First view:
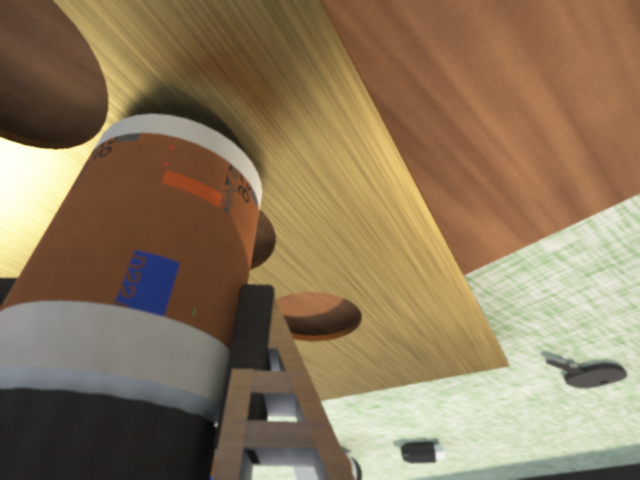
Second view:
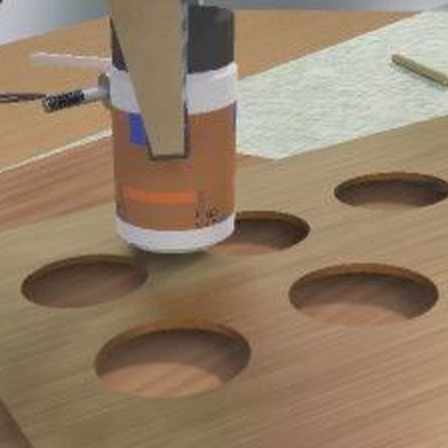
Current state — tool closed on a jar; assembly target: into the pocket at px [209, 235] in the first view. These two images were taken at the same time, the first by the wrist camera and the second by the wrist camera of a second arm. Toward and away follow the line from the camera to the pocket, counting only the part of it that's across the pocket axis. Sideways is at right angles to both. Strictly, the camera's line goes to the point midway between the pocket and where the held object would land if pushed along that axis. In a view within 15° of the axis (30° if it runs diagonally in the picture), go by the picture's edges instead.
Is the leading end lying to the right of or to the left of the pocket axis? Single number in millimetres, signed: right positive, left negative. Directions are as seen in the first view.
-9.6

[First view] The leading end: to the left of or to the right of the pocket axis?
Left

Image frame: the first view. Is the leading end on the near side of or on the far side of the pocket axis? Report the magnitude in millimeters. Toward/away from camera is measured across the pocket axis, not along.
19.3 mm to the near side

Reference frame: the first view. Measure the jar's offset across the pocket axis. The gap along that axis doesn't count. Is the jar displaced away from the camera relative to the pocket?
No

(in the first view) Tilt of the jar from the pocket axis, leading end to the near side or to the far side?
Near side

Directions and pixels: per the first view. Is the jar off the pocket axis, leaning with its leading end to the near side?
Yes
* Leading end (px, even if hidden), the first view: (184, 177)
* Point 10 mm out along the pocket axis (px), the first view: (202, 264)
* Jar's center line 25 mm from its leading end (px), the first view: (152, 271)
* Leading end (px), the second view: (175, 232)
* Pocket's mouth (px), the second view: (248, 232)
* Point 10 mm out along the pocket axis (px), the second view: (246, 200)
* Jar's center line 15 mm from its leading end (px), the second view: (174, 184)
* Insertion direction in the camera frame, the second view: [0.12, 0.89, 0.45]
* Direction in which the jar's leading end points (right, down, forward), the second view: [0.05, 0.88, 0.48]
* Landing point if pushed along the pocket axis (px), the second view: (175, 237)
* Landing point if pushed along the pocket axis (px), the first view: (186, 172)
